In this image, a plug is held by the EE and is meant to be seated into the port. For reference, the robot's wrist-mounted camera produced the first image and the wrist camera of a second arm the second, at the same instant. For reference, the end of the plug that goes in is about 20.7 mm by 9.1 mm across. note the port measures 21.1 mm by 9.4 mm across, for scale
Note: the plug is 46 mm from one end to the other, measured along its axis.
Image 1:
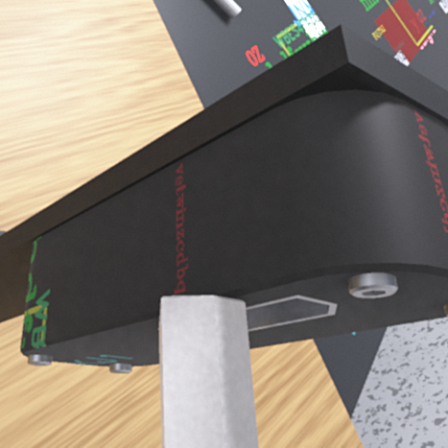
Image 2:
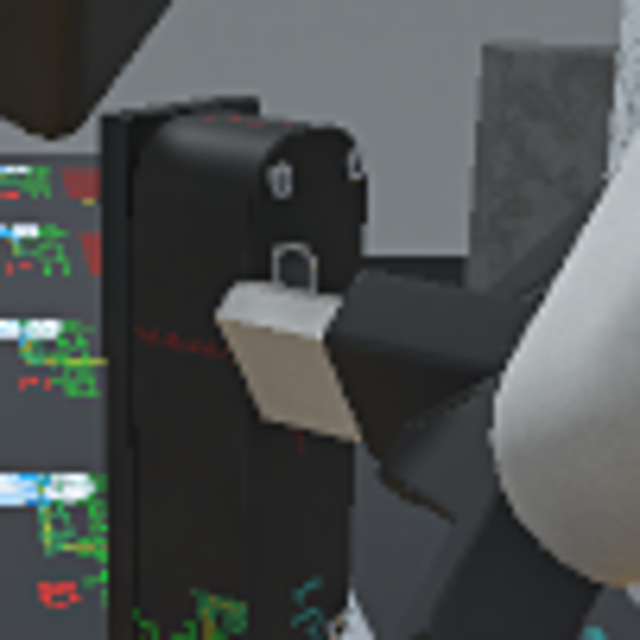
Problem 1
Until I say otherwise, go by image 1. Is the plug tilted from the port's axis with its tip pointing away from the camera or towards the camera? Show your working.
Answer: If it were straight, the plug would be seen about 79° from end-on
It's seen about 81° from end-on
Its back end leans 81 - 79 = 2° away from the camera, so its tip points towards the camera
Answer: Towards
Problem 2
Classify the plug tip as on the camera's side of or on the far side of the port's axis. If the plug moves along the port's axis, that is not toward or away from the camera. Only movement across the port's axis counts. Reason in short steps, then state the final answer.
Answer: Image 1: tip at (197, 312), port at (257, 317)
Image 2: tip at (255, 343), port at (293, 325)
Let g be the gap along the axis, d the offset away from image 1's camera, and s the offset to the right in image 1
s ≈ -7.3 mm
In image 1 it looks -0.7 mm out along the axis: 0.98 g + 0.19 d + 0.01 s = -0.7
In image 2 it looks 3.3 mm across the axis (down is positive): 0.48 d - 0.88 s = 3.3
Solving: g = 0.6 mm, d = -6.5 mm
Answer: Camera's side
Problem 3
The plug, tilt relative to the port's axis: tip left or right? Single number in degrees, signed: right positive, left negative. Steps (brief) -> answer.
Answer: Tip at (197, 312)
10 mm back along its center line: (203, 408)
If it were straight, that would be at (200, 408)
The difference has a component of 2.0 px right
At about 9.11 px/mm, that's 2.0 / 9.11 = 0.2 mm
Its back end leans asin(0.2 / 10) = 1° that way, so its tip points left
Answer: -1
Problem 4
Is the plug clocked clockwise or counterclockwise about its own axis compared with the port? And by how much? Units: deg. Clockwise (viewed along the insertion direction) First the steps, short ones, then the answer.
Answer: Across its tip, its midline runs from (159, 313) to (236, 311)
Matched to the port, that would run from (168, 309) to (225, 315)
So it's rolled about 37° counterclockwise
Answer: 37° counterclockwise
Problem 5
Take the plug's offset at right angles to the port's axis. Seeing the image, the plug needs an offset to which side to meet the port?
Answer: The right
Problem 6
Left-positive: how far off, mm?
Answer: 7.3 mm
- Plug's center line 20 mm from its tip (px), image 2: (383, 370)
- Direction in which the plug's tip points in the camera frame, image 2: [-0.85, -0.26, 0.46]
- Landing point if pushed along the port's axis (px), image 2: (251, 342)
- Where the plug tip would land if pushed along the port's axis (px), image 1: (197, 307)
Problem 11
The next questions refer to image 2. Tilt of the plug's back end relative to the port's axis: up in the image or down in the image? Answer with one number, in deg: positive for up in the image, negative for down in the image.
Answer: 0
